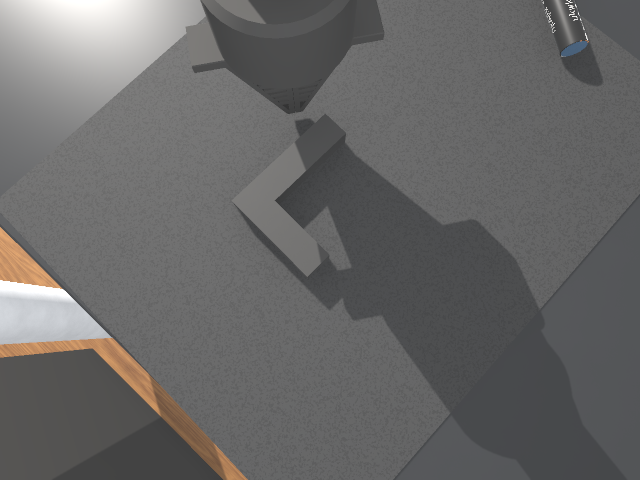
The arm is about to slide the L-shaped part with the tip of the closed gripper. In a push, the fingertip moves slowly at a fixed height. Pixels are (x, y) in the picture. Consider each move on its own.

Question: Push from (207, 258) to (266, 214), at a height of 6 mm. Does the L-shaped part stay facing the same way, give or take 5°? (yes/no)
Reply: yes

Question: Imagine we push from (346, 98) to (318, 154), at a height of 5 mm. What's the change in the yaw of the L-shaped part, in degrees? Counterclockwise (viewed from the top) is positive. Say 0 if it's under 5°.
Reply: 0

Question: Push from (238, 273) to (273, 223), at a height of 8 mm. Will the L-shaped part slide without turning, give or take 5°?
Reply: Yes

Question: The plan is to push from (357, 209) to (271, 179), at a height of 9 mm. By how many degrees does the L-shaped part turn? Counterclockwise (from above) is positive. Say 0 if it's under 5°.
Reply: 15

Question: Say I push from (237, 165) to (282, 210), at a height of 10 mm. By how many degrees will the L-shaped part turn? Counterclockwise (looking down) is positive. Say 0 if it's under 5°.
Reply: 26

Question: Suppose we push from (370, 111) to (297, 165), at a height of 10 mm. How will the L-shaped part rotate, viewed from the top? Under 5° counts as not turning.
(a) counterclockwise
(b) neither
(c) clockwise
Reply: a
